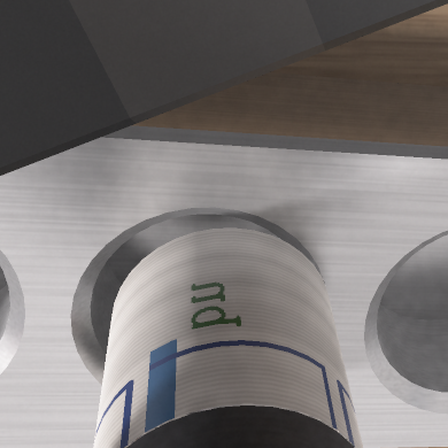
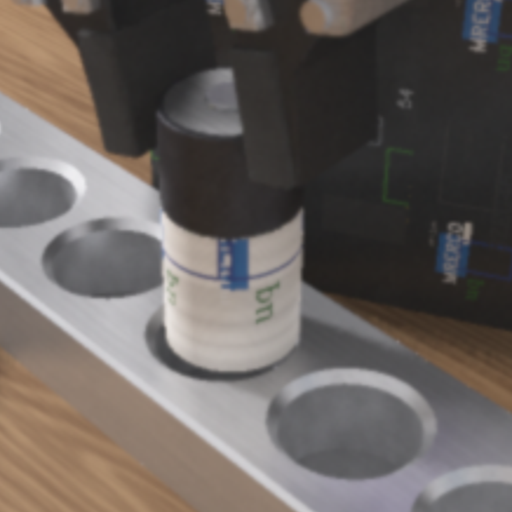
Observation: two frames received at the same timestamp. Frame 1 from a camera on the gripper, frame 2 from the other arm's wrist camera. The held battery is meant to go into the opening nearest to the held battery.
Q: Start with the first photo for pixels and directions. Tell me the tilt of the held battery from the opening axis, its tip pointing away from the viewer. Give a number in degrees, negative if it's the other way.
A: 0
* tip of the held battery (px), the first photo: (223, 319)
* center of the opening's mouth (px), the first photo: (203, 317)
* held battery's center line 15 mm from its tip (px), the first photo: (227, 404)
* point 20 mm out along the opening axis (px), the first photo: (204, 435)
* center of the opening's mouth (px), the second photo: (221, 332)
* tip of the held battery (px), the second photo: (232, 331)
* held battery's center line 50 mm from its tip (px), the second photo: (231, 100)
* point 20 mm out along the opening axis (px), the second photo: (220, 248)
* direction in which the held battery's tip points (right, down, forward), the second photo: [0.05, 0.74, 0.67]
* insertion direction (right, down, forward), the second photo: [0.05, 0.74, 0.67]
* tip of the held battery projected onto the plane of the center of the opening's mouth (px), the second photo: (232, 336)
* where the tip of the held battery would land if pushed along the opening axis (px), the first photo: (223, 312)
